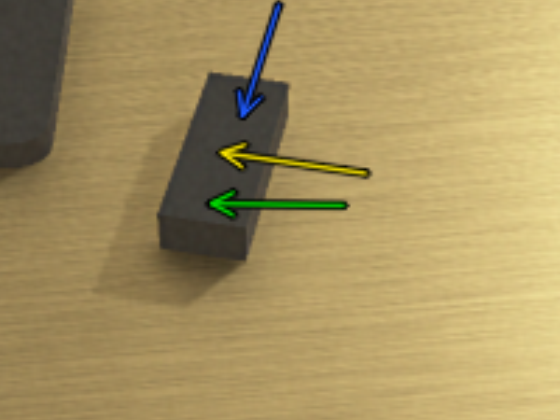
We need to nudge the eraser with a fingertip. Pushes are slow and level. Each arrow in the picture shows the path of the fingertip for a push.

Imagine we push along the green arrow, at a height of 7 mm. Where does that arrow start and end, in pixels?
From (344, 205) to (211, 203)

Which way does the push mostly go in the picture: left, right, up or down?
left

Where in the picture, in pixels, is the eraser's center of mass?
(226, 162)

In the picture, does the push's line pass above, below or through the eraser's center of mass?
Below it

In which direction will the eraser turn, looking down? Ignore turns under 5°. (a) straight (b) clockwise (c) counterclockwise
b
